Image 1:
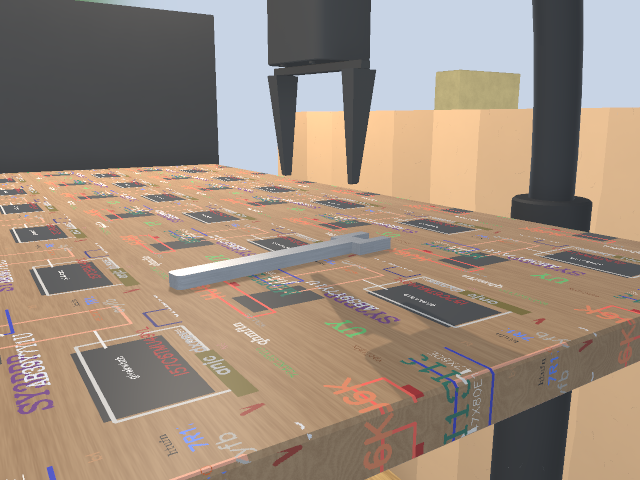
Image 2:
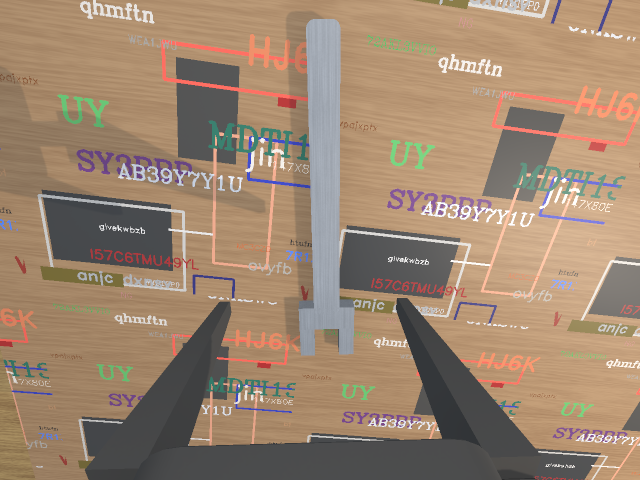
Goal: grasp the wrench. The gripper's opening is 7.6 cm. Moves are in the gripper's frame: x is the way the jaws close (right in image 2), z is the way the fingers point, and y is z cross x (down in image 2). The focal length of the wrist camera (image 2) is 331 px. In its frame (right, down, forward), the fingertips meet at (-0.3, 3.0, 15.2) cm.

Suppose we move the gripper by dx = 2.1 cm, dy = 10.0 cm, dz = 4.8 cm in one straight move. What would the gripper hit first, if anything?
Nothing

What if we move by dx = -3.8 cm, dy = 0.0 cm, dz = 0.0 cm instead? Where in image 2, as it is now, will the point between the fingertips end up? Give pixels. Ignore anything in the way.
(229, 306)

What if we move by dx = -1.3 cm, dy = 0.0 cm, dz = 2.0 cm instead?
(288, 283)

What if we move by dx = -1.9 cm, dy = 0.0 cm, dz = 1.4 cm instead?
(274, 290)

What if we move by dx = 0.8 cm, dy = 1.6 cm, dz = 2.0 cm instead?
(328, 310)

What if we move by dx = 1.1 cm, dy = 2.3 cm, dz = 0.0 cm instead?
(336, 345)

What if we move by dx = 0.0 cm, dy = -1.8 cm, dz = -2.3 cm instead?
(313, 298)

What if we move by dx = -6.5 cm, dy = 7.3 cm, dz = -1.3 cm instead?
(185, 449)

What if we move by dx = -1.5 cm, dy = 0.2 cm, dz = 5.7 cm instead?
(289, 257)
